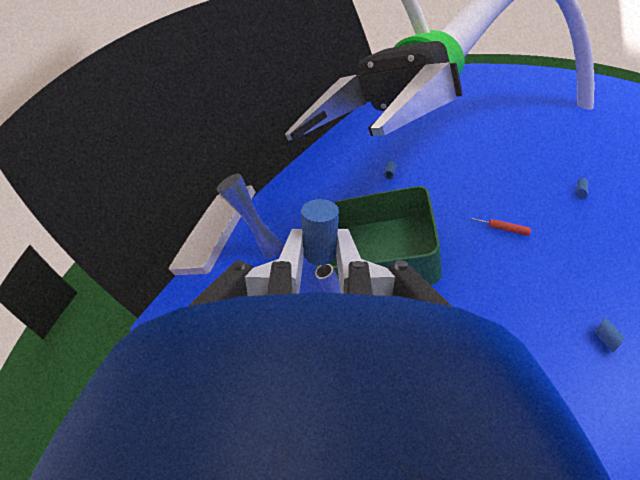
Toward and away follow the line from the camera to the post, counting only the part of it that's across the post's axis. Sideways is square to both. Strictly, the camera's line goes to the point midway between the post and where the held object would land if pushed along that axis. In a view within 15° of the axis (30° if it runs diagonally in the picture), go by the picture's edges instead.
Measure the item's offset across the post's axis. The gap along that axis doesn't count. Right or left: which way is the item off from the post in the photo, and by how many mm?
Right, 2.6 mm

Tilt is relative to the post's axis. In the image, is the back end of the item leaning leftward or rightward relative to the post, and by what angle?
Rightward, 19°

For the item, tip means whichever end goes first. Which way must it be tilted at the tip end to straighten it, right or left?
right

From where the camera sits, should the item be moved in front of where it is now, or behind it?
behind

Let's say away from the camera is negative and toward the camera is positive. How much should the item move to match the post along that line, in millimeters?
-3.8 mm

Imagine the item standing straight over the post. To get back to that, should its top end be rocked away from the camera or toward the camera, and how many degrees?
Away from the camera, 9 degrees.
